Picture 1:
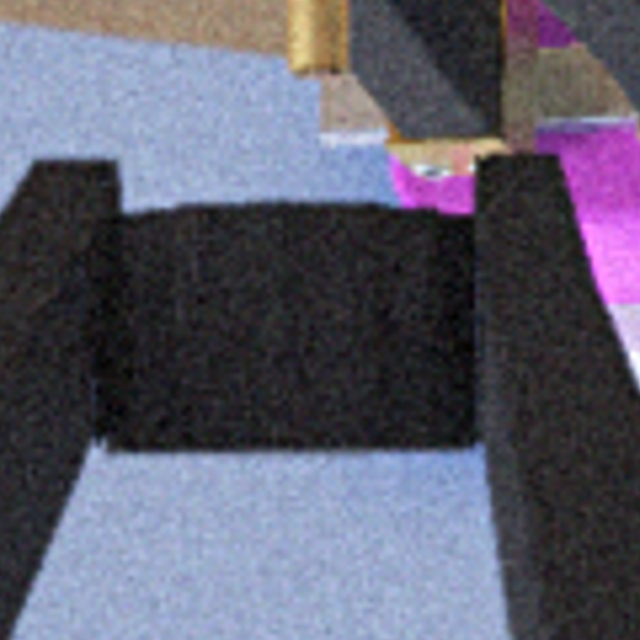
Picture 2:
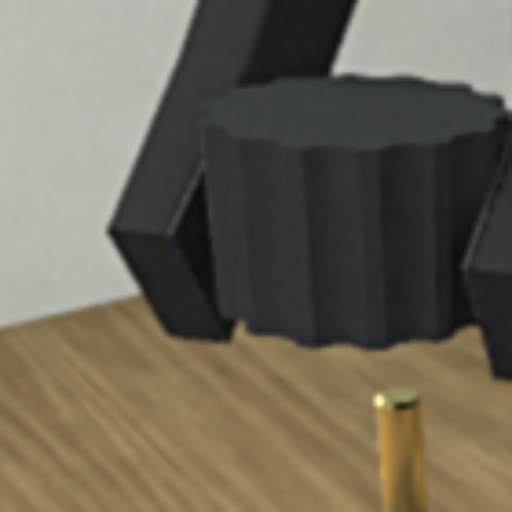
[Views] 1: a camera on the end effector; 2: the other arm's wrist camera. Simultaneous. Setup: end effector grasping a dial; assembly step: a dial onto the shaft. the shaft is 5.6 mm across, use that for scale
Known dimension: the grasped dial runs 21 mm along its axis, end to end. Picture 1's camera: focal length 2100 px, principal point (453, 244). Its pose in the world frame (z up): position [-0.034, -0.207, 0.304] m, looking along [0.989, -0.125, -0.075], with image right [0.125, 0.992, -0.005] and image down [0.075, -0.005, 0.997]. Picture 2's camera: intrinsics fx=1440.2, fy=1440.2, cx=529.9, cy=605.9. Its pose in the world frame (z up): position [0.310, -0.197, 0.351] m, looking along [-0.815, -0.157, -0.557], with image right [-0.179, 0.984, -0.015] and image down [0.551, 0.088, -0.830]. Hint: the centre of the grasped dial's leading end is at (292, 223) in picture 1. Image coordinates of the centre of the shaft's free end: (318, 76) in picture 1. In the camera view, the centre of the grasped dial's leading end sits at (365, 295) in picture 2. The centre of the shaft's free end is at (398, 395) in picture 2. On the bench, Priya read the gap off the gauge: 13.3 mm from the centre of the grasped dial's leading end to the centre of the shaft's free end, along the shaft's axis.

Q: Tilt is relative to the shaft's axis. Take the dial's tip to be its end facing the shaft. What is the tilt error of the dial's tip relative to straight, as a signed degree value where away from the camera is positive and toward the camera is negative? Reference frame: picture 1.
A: +1.6°

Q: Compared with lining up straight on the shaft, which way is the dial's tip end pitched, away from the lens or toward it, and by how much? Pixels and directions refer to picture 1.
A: Away from the lens, 1.6°

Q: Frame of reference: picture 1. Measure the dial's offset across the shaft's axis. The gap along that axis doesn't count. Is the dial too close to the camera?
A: No.

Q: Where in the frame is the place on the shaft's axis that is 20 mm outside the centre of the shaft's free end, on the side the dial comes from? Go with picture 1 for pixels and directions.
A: (319, 293)

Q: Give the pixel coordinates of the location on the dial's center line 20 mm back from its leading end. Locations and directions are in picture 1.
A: (293, 440)

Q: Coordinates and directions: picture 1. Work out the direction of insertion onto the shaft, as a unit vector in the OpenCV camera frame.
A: [-0.01, -1.00, 0.08]

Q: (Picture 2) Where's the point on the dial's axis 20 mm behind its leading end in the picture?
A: (357, 119)

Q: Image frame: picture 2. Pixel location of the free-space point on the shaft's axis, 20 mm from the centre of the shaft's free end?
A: (390, 236)

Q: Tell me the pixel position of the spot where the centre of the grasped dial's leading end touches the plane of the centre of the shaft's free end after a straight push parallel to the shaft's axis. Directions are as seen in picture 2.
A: (372, 399)

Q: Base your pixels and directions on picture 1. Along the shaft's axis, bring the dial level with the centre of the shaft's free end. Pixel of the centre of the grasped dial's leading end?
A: (292, 80)
